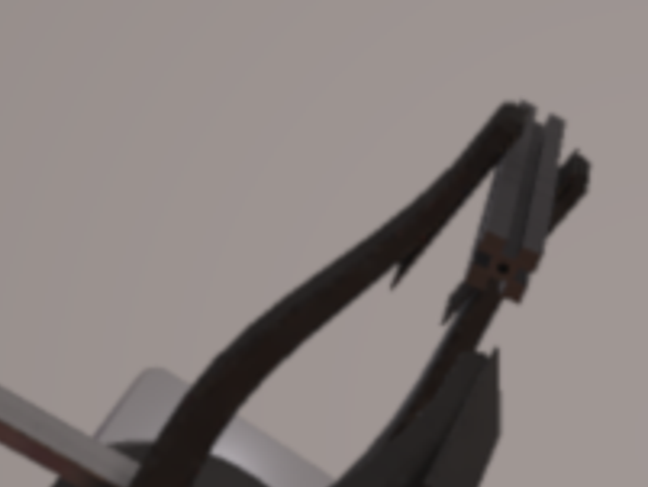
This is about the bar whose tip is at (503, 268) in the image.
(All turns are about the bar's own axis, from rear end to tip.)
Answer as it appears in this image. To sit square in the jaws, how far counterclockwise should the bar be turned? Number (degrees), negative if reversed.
-14.6
